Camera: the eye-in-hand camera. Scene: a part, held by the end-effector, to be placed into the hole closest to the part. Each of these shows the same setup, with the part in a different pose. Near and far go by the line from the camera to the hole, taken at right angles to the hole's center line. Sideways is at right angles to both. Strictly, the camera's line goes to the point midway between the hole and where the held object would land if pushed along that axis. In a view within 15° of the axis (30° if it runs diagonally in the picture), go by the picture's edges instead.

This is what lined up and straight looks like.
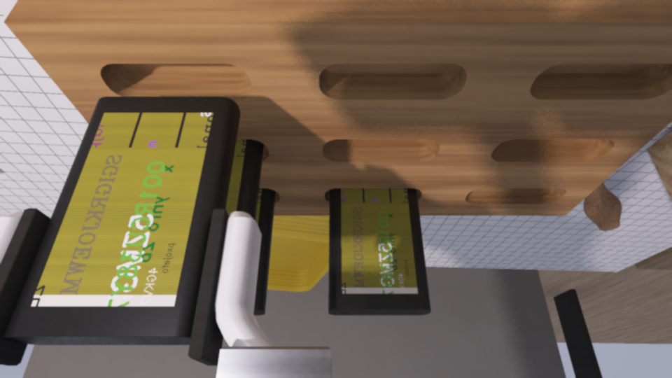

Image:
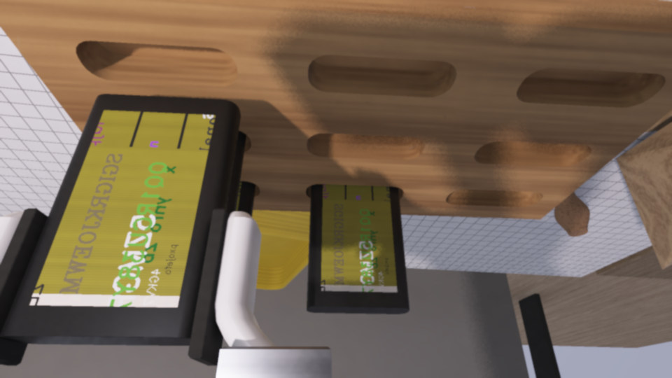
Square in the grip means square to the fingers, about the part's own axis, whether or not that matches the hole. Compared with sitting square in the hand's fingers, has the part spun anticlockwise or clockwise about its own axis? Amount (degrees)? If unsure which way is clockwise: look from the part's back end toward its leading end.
4.0° clockwise
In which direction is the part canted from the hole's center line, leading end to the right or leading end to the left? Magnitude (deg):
0.0°
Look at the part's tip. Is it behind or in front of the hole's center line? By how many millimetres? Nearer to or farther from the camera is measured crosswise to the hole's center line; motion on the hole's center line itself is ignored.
3.5 mm behind
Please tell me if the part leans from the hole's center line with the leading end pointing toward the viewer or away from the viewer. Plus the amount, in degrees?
0.0°
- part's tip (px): [170, 109]
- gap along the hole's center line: 9.1 mm

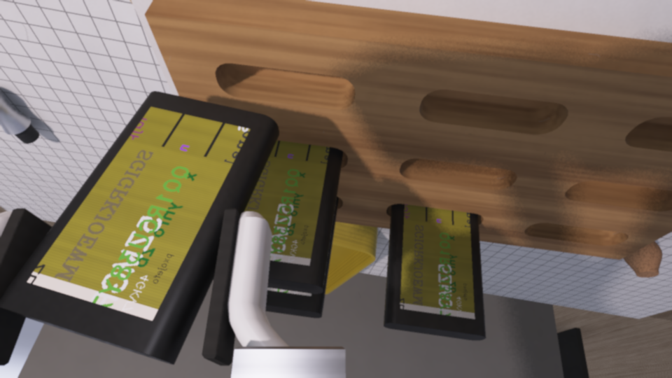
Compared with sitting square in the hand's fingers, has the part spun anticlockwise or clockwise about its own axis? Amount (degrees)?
0.2° clockwise
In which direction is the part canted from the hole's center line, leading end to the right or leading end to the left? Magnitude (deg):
8.0° right
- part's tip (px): [214, 115]
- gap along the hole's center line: 14.0 mm

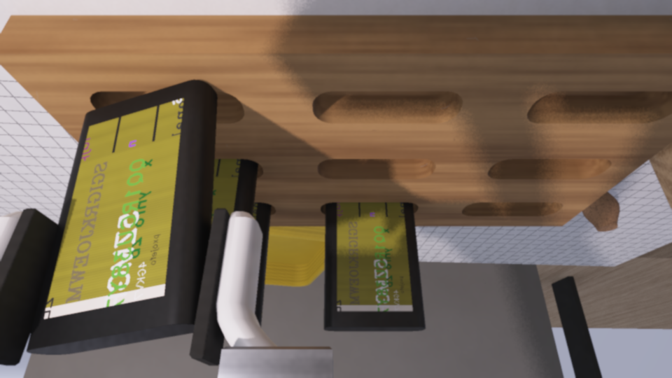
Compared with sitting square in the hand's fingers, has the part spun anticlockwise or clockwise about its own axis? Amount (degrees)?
15.8° anticlockwise
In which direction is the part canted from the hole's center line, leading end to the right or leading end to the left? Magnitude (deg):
5.1° left
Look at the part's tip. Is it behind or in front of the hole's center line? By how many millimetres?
1.1 mm in front
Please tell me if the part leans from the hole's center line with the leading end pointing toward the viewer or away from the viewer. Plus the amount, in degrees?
3.5° away
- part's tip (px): [151, 107]
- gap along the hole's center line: 2.2 mm

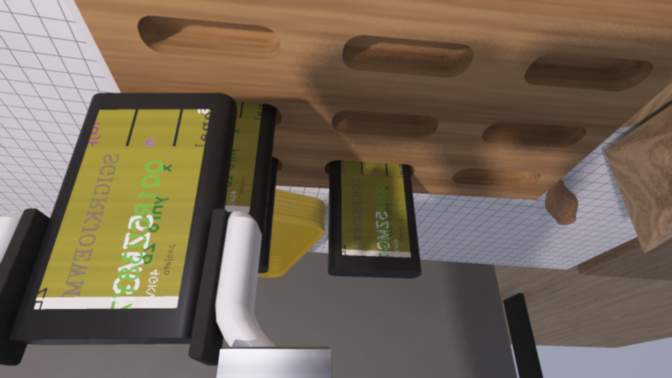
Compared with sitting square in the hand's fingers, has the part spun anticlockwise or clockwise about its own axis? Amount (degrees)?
0.5° clockwise
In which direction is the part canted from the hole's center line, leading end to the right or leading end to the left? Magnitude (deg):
1.8° left
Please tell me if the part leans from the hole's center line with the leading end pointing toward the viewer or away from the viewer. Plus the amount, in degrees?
2.2° toward
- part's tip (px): [166, 104]
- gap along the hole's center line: 23.4 mm
